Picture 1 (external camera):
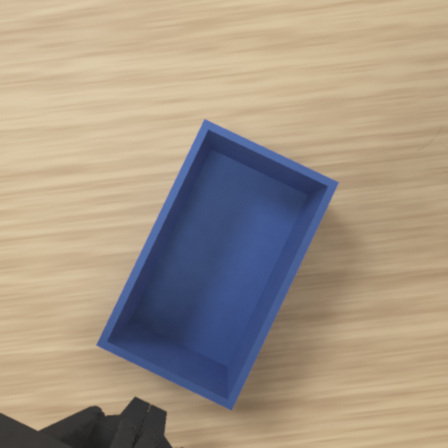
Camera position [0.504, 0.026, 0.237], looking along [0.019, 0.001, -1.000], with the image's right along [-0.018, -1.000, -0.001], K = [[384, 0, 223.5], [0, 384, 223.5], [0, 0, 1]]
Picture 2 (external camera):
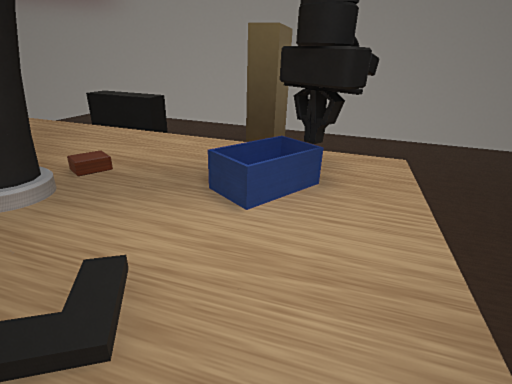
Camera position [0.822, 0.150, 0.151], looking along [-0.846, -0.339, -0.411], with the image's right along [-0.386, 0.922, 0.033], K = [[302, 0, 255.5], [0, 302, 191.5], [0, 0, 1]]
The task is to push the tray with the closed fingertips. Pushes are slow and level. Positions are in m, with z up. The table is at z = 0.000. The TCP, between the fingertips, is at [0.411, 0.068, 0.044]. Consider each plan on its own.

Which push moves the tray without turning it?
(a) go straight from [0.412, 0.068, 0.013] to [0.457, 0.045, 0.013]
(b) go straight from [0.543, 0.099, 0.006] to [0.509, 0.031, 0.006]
(a)
